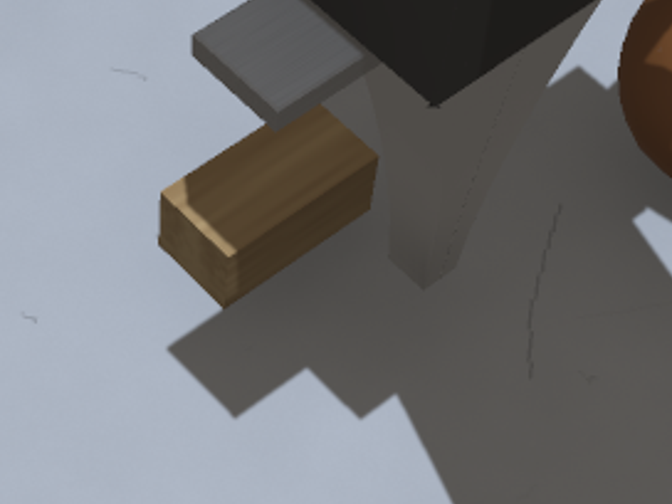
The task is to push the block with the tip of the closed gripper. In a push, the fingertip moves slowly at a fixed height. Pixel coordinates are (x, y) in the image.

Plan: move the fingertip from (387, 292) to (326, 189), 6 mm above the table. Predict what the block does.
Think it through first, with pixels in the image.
In the image, it goes mostly up.
The center of mass is at (267, 200). Projected to the push's height, it's at (266, 210).
The push's line passes right of the center of mass.
Pushing up, right of the center of mass, turns it counterclockwise.
Answer: It slides, and turns counterclockwise by about 30° (seen from above).
